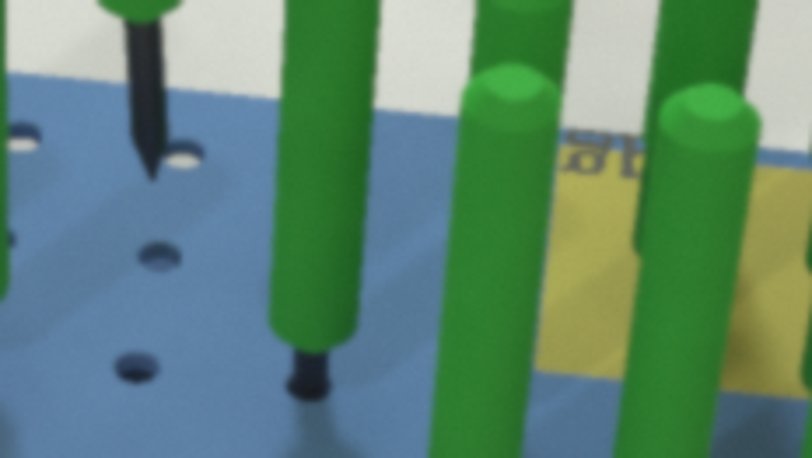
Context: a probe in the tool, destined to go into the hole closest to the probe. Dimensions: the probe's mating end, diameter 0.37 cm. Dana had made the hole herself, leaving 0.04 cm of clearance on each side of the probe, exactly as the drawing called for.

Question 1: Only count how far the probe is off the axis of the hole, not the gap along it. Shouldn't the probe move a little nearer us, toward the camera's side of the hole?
No
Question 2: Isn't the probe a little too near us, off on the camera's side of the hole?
Yes
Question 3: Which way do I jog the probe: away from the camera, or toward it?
away
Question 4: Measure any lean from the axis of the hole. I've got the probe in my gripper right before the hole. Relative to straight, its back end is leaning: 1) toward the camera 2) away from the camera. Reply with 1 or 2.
1
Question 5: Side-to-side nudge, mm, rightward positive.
-1.1 mm
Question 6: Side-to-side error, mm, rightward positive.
1.1 mm
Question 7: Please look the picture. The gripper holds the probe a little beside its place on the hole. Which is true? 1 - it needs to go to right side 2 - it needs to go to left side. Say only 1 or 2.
2
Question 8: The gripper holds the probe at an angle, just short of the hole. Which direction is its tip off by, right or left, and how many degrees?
Right, 4 degrees
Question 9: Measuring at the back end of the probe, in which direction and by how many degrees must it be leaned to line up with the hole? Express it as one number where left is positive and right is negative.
-4°
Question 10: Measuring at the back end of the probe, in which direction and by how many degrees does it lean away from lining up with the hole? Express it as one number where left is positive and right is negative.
+4°
